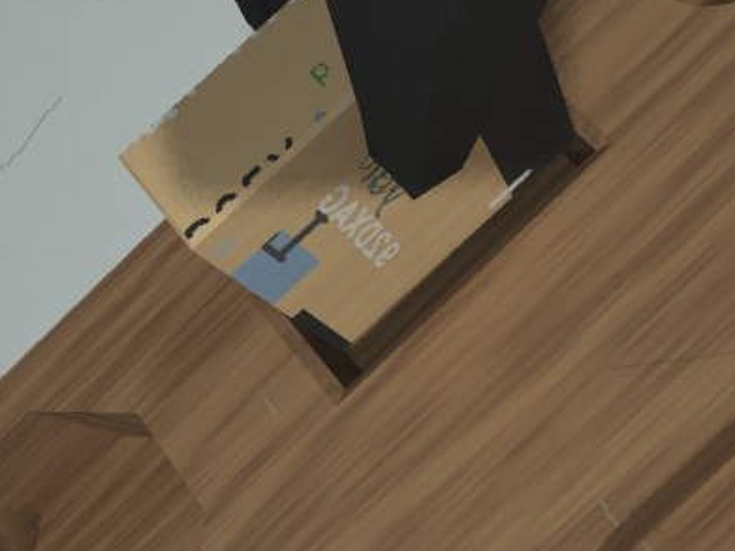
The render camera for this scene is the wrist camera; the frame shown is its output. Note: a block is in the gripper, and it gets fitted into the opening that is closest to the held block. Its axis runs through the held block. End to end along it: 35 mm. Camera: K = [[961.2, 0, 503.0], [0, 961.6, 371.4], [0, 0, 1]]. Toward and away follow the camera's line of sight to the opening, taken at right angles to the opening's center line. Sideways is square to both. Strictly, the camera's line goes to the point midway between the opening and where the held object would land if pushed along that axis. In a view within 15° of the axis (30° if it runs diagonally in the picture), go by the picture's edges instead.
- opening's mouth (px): (422, 220)
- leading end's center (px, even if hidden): (428, 212)
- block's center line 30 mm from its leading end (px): (331, 84)
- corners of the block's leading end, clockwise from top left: (289, 281), (509, 80), (572, 139), (344, 347)
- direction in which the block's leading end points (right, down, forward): [0.23, 0.24, 0.94]
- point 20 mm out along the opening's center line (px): (355, 148)
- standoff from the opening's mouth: 2.4 mm
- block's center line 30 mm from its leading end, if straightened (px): (316, 88)
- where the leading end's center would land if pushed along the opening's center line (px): (435, 219)
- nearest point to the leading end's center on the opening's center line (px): (415, 212)

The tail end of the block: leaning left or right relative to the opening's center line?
right

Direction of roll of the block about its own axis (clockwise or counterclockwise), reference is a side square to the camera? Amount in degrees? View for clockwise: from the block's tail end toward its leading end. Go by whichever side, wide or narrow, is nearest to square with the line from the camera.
counterclockwise, 5.2°

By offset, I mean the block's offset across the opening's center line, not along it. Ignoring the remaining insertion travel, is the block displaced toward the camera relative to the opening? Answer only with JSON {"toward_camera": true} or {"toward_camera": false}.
{"toward_camera": true}

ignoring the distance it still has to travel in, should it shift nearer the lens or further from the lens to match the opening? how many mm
further from the lens, 1.2 mm
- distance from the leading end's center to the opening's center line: 1.7 mm
